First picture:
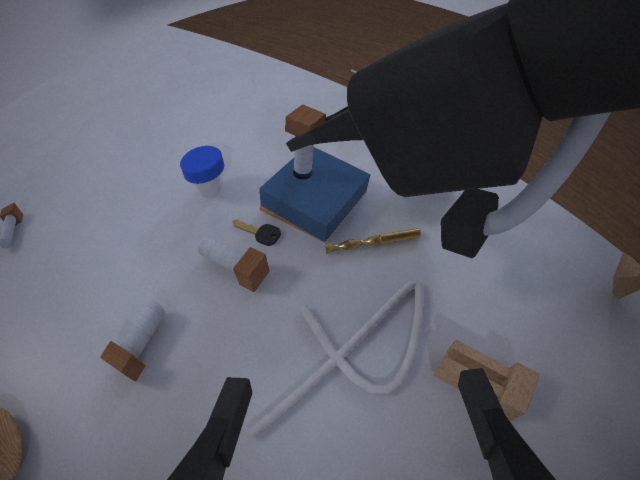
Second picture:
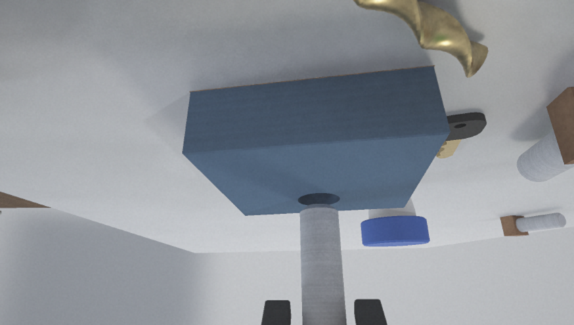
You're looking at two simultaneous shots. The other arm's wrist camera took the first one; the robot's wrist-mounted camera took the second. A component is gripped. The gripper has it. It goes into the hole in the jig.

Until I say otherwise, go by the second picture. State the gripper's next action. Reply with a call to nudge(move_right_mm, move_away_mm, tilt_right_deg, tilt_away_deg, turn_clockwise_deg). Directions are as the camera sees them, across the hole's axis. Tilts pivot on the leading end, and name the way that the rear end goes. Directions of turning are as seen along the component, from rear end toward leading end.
nudge(0.2, -0.1, 0, 0, 0)
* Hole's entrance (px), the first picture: [302, 172]
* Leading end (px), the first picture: [302, 169]
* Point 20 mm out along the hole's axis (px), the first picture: [303, 154]
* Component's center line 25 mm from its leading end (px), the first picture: [304, 146]
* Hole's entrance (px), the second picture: [318, 199]
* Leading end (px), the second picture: [318, 207]
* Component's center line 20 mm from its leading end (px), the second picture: [321, 262]
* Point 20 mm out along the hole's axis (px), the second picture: [321, 253]
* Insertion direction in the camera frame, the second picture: [-0.01, -0.91, 0.42]
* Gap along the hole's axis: 3 mm
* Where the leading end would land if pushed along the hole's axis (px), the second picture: [318, 199]
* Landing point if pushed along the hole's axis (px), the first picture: [302, 172]
